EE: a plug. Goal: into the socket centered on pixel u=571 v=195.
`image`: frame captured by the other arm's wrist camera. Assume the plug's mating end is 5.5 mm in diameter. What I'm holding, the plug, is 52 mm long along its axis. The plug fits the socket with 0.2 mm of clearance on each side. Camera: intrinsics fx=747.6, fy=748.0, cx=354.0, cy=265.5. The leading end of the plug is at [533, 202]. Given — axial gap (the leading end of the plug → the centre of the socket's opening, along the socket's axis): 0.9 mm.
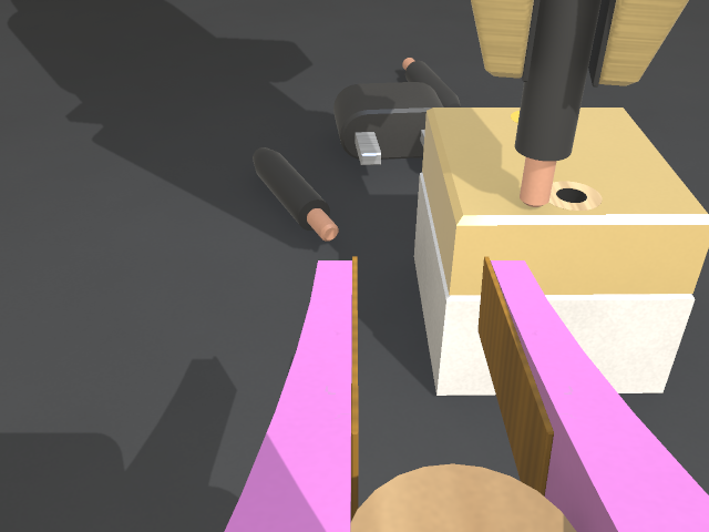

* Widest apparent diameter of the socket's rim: 31 px
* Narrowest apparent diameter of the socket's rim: 14 px
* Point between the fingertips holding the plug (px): [557, 68]
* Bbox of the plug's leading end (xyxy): [523, 196, 544, 207]
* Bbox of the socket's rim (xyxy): [556, 188, 587, 203]
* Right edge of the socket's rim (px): [587, 198]
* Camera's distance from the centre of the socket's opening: 15.0 cm
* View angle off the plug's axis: 61°
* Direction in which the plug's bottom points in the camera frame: [-0.01, 0.82, 0.57]
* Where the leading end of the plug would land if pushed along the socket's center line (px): [533, 206]
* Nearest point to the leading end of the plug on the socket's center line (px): [572, 191]
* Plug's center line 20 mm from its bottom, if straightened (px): [551, 100]

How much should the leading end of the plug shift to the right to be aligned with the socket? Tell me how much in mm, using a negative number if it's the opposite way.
6.6

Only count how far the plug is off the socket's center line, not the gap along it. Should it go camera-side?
No.

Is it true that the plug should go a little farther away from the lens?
Yes

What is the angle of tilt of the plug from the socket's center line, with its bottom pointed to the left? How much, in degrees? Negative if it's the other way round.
0
